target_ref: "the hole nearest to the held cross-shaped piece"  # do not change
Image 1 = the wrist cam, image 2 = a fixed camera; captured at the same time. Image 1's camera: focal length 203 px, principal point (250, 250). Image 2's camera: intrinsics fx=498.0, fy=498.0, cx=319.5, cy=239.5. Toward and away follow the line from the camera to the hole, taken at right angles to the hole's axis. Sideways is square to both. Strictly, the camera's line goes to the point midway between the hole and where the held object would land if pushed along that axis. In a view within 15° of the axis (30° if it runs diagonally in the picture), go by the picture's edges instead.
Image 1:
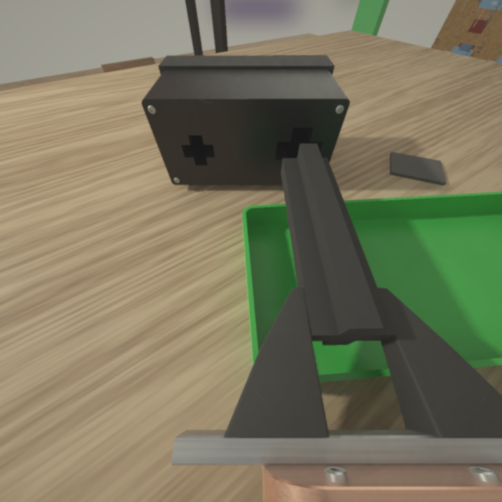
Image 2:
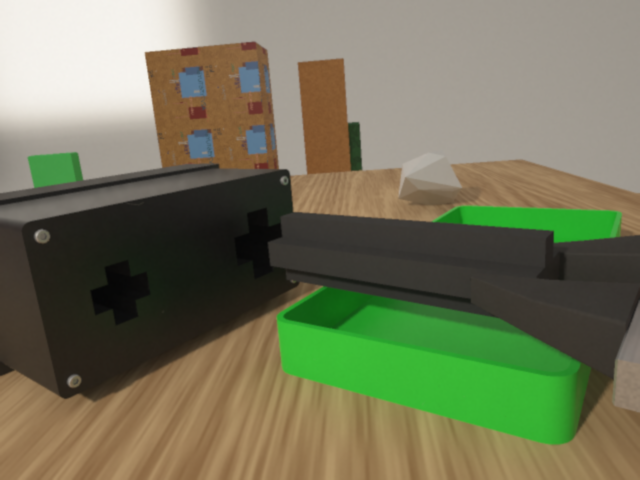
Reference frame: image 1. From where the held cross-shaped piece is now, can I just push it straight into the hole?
Yes. It's lined up and straight, so push it straight in.

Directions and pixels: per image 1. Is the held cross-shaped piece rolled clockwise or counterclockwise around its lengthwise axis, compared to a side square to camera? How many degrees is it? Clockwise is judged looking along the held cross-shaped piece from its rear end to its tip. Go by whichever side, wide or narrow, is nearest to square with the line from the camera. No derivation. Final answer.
Clockwise, 24.3°

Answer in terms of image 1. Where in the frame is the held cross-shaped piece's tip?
(303, 165)

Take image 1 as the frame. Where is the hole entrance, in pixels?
(298, 151)

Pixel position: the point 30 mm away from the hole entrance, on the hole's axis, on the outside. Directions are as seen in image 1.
(304, 176)

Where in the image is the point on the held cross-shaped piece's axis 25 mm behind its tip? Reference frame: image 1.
(309, 189)

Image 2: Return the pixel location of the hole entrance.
(260, 243)

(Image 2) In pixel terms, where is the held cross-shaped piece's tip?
(291, 245)

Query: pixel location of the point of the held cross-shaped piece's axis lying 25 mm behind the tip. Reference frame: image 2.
(335, 251)

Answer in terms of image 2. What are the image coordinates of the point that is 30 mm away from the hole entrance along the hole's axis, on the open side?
(309, 249)

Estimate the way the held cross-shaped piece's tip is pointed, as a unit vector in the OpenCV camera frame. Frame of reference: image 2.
[-0.79, -0.09, 0.60]

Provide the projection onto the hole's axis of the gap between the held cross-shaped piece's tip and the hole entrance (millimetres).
18.8 mm

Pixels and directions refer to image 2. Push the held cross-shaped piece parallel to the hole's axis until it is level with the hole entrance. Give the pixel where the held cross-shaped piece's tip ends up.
(261, 241)

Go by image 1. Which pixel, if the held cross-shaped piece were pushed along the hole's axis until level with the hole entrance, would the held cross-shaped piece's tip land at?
(299, 150)
